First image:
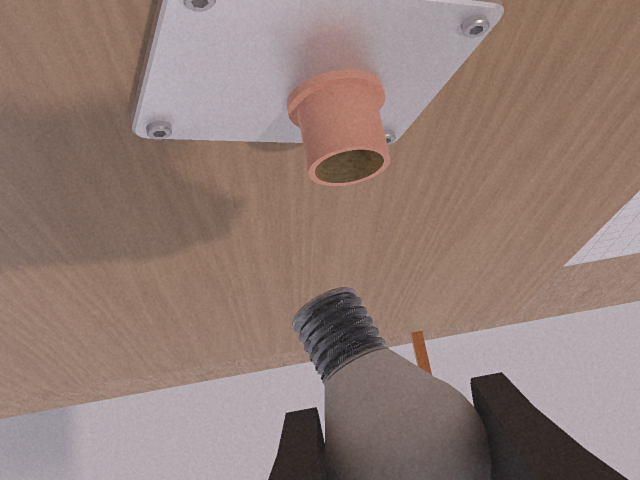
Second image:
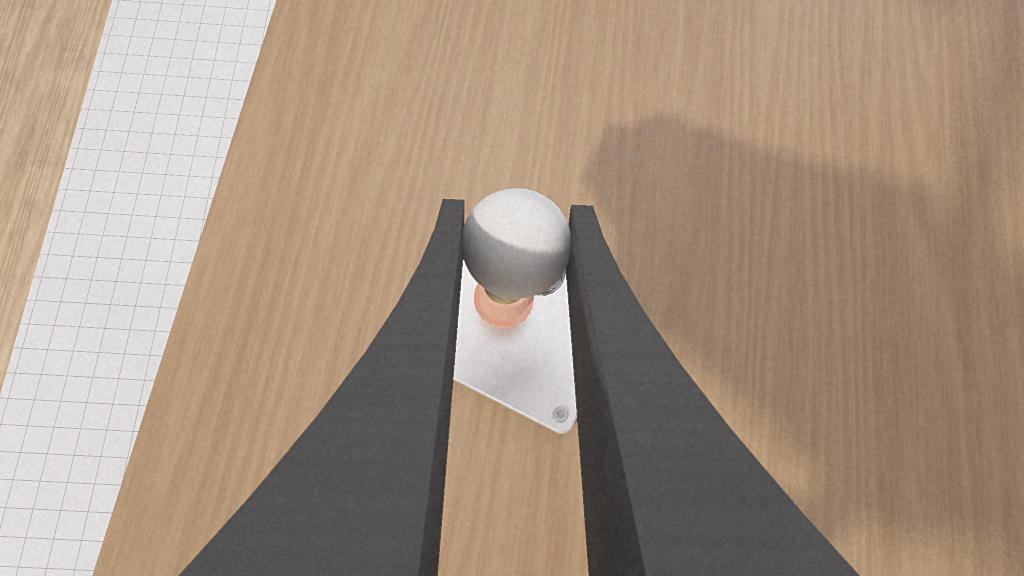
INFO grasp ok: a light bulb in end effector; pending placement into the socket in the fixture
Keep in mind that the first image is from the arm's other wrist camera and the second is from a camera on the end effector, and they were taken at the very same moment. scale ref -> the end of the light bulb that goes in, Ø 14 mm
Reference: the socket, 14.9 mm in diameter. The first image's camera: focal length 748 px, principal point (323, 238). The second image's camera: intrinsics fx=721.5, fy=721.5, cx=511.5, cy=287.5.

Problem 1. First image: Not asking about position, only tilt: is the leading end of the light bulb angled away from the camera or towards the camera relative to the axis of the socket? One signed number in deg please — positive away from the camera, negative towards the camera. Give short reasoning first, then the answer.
If it were straight, the light bulb would be seen about 74° from end-on
It's seen about 69° from end-on
Its rear end leans 74 - 69 = 5° towards the camera, so its leading end points away from the camera
=> +5

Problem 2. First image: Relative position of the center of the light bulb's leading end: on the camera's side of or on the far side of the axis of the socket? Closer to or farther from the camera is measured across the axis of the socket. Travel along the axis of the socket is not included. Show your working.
The first image: leading end at (323, 307), socket at (349, 167)
The second image: leading end at (543, 273), socket at (505, 283)
Let g be the gap along the axis, d the offset away from the first image's camera, and s the offset to the right in the first image
s ≈ -10.4 mm
In the first image it looks 24.6 mm out along the axis: 0.9 g + 0.44 d + 0.02 s = 24.6
In the second image it looks 4.2 mm out along the axis: 0.34 g + 0.94 d - 0.08 s = 4.2
Solving: g = 31.4 mm, d = -7.8 mm
=> Camera's side

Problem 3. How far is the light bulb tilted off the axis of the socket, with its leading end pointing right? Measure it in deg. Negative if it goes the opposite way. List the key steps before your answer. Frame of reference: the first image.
Leading end at (323, 307)
30 mm back along its center line: (404, 451)
If it were straight, that would be at (352, 472)
The difference has a component of 54.1 px right
At about 5.83 px/mm, that's 54.1 / 5.83 = 9.3 mm
Its rear end leans asin(9.3 / 30) = 18° that way, so its leading end points left
=> -18
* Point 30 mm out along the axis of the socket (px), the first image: (377, 301)
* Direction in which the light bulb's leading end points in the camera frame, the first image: [-0.46, -0.77, 0.44]
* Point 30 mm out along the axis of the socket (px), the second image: (509, 250)
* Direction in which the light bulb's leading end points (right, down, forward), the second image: [0.27, 0.23, 0.94]
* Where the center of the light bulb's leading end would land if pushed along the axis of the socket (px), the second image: (535, 305)
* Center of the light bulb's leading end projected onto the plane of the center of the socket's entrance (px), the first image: (297, 160)
